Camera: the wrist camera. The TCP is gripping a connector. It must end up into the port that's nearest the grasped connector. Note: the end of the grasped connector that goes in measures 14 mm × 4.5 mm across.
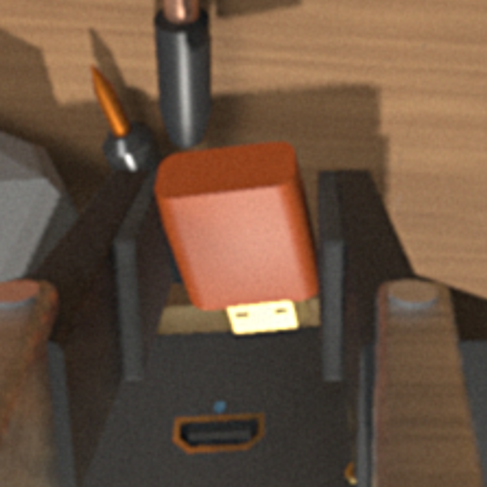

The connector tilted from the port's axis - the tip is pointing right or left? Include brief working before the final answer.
Tip at (266, 318)
30 mm back along its center line: (228, 181)
If it were straight, that would be at (248, 181)
The difference has a component of 19.1 px left
At about 7.22 px/mm, that's 19.1 / 7.22 = 2.6 mm
Its tail end leans asin(2.6 / 30) = 5° that way, so its tip points right
=> right
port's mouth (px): (218, 433)
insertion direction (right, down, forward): [0.06, 0.77, 0.63]
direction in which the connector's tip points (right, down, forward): [0.16, 0.77, 0.62]

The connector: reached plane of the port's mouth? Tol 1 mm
no
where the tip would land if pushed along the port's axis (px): (280, 422)
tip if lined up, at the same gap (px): (195, 330)
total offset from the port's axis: 11.5 mm
